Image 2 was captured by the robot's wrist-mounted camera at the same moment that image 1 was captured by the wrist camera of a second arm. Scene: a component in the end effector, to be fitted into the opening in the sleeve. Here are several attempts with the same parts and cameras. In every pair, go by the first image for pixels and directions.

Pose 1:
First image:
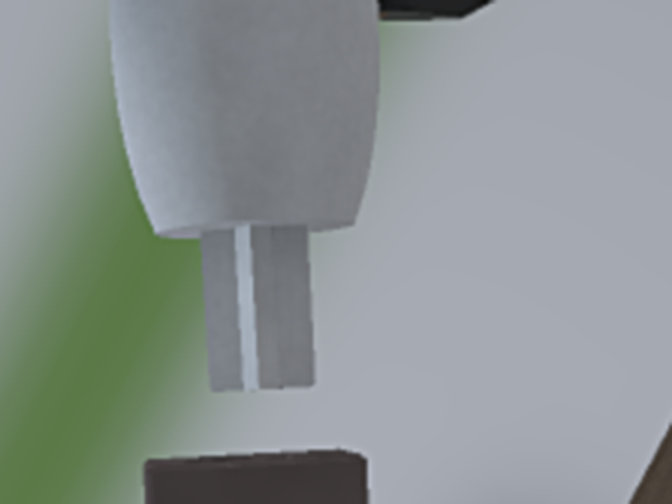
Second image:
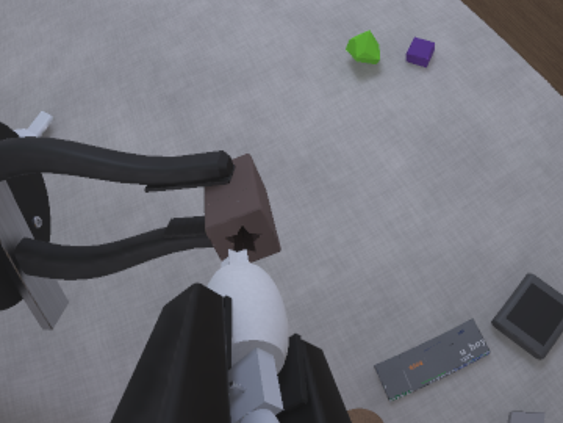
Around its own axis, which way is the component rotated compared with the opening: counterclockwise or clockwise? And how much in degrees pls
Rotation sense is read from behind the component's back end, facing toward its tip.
Counterclockwise, 26 degrees
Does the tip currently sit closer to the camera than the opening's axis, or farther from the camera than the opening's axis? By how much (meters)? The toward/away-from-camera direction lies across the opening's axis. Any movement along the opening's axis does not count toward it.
Closer, 0.0028 m
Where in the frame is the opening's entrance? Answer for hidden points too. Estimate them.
[249, 456]
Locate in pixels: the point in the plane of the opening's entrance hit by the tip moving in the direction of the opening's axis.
[268, 457]

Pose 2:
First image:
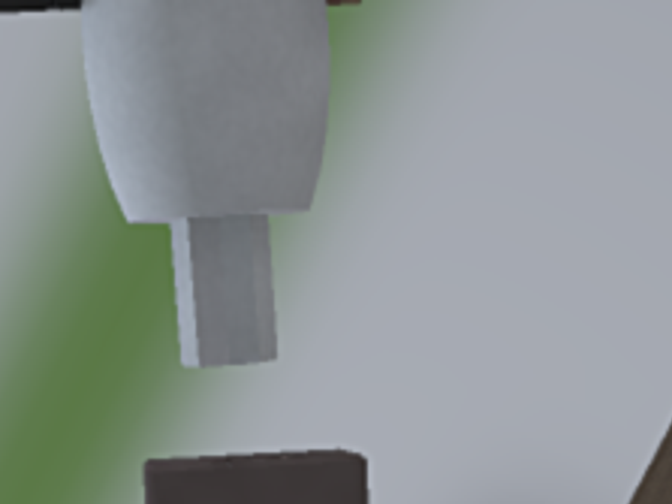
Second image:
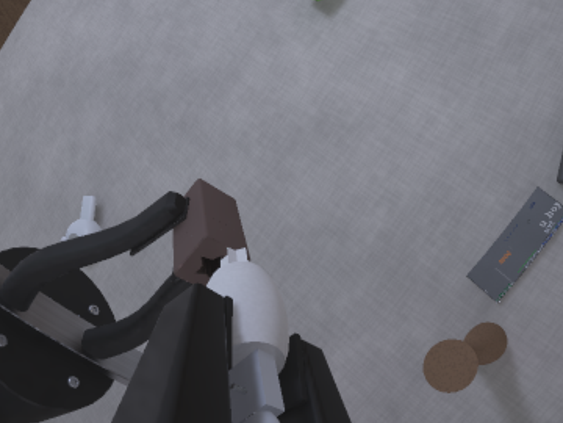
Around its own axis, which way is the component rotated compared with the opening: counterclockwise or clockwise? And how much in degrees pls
Clockwise, 4 degrees
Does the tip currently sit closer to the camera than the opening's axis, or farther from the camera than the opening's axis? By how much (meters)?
Farther, 0.0096 m
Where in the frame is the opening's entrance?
[249, 456]
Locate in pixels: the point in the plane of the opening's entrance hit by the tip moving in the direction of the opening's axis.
[235, 453]
